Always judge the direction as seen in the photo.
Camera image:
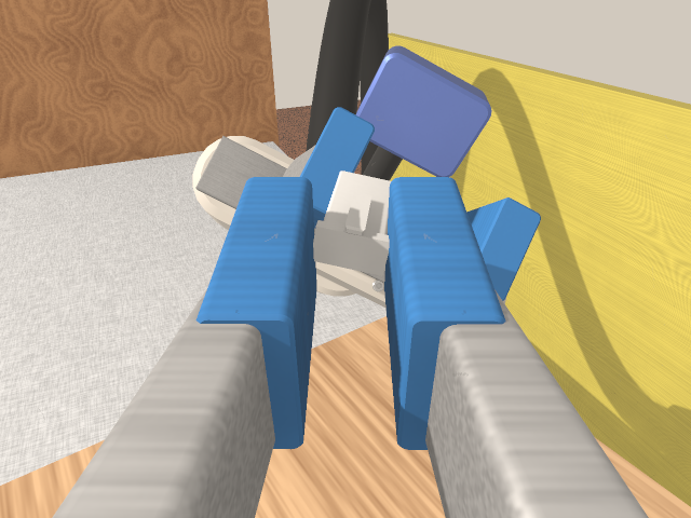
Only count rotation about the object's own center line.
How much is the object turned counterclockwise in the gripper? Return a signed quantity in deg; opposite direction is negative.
-10
